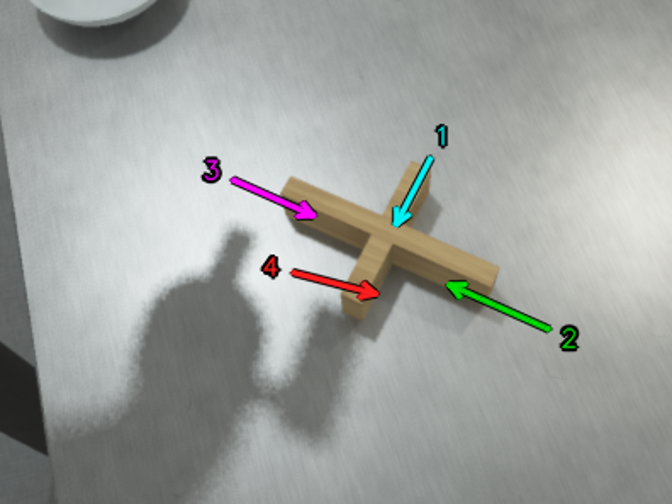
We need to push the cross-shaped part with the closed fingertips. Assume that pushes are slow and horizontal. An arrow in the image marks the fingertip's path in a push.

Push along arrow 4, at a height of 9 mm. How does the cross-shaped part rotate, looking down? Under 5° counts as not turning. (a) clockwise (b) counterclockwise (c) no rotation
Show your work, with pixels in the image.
The push goes from [293, 272] to [375, 293].
In the image, it goes mostly right.
The center of mass is at [387, 239]. Projected to the push's height, it's at [387, 244].
The push's line passes below the center of mass.
Pushing right, below the center of mass, turns it counterclockwise.
Answer: b
